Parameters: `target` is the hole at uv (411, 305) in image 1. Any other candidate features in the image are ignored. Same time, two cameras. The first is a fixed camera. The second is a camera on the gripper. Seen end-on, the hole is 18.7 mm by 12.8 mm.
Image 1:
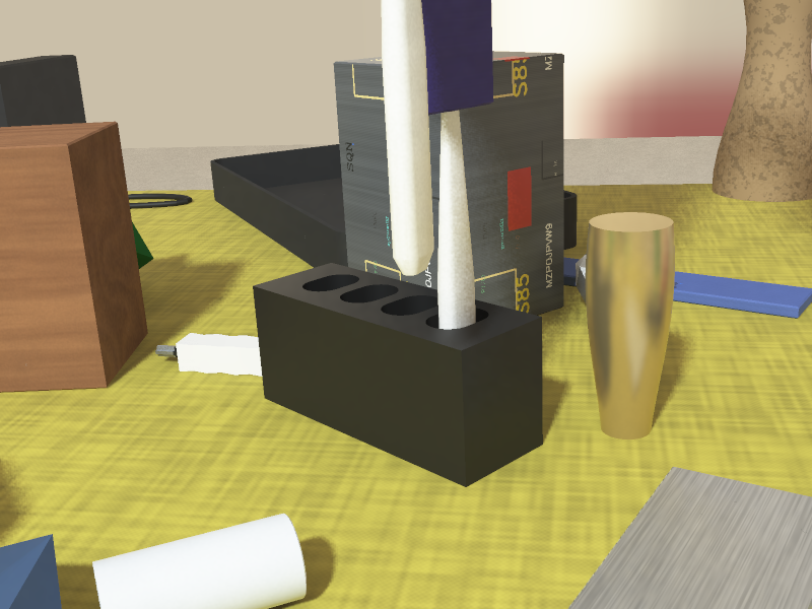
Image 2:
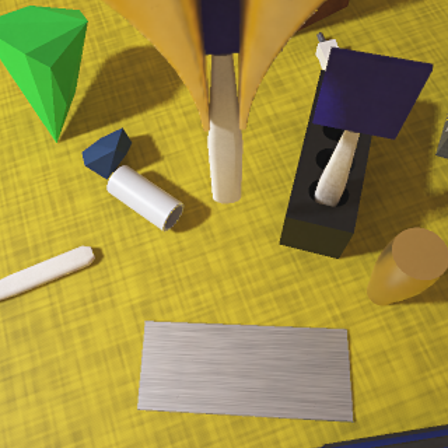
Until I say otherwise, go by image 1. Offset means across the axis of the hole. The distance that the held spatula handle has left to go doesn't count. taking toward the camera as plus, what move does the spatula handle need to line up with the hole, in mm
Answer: -61.1 mm
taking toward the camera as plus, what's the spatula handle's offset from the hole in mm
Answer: +61.1 mm
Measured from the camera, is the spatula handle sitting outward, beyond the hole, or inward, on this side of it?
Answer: Inward
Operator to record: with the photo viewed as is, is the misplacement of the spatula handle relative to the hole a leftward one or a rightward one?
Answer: Rightward
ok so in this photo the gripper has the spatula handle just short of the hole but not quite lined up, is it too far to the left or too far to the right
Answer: too far to the right
